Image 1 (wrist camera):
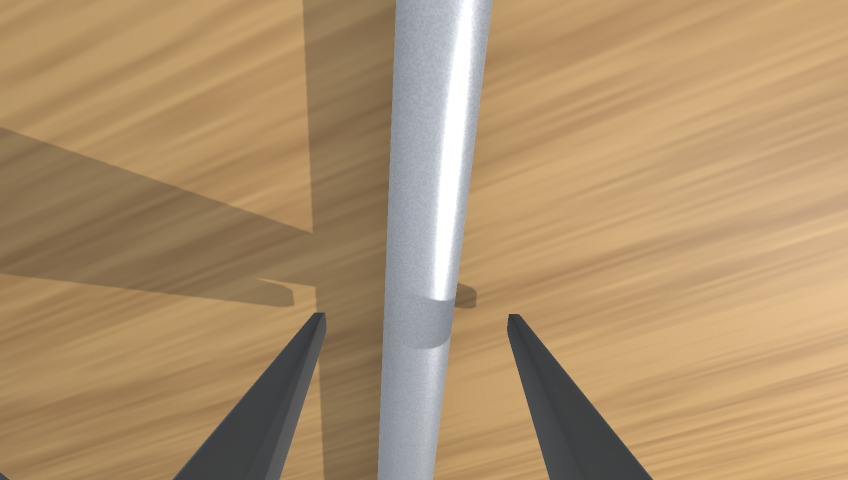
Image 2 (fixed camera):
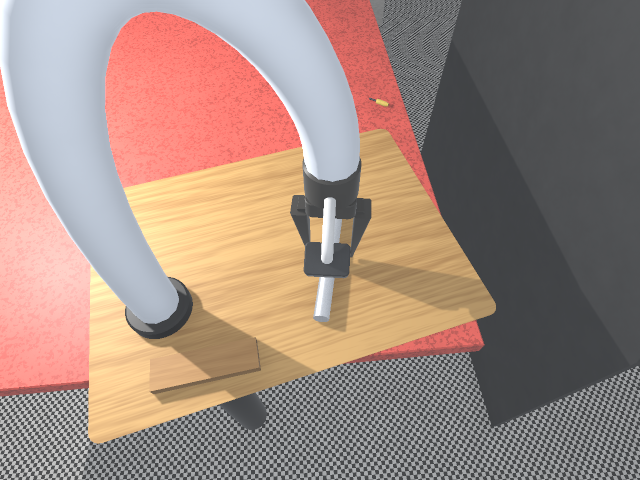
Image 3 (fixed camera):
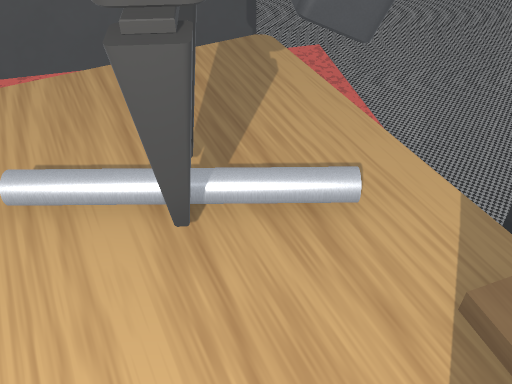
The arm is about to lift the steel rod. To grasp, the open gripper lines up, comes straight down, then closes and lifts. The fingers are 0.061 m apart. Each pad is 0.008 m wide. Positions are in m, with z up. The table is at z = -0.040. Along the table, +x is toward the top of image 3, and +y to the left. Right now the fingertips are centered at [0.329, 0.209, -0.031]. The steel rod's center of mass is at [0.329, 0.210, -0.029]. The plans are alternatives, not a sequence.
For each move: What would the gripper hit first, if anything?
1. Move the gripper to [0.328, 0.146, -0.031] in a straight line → Nothing
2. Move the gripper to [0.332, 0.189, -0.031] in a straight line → Nothing
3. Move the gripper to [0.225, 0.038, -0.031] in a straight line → The steel rod
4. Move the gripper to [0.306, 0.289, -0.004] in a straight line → Nothing
